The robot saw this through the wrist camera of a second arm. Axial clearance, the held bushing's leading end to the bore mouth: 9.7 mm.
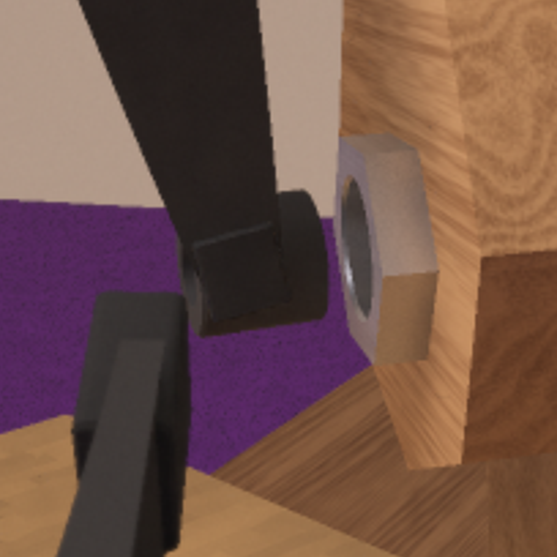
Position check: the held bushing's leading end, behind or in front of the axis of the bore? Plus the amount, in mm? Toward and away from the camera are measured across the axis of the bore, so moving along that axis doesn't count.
Can't tell exactly from this view: somewhere between 1 mm in front and 13 mm behind. A closer look or another angle would help.

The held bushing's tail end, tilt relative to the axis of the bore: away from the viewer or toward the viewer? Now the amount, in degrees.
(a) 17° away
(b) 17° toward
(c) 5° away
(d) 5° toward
d

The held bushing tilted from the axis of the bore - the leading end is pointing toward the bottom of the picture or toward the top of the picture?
Up

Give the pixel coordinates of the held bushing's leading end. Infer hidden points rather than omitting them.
(310, 254)

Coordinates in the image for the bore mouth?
(356, 248)

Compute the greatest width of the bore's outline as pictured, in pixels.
139 px

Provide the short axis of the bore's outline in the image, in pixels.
26 px

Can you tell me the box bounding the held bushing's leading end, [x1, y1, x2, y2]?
[293, 189, 329, 319]

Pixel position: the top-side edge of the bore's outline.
(349, 179)

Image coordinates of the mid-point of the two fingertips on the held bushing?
(239, 285)

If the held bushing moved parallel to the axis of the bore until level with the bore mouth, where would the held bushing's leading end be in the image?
(352, 250)

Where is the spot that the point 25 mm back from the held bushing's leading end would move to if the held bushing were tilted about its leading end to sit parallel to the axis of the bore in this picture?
(200, 265)

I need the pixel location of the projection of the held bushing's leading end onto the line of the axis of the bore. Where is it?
(313, 252)
